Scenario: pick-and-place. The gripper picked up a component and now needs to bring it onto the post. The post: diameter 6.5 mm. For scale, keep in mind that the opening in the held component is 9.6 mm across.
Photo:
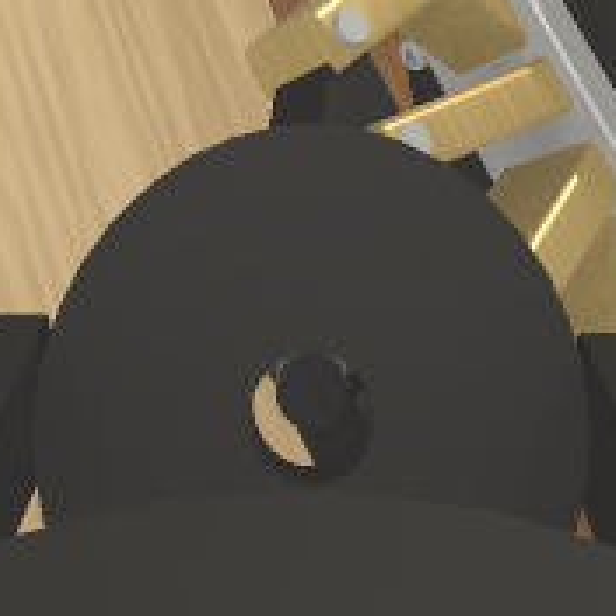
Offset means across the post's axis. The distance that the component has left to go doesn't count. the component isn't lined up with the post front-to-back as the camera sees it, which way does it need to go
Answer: back, away from the camera

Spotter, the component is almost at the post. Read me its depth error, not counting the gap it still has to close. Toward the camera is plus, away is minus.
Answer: +2.3 mm

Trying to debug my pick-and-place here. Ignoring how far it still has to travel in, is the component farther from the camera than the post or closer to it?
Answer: Closer
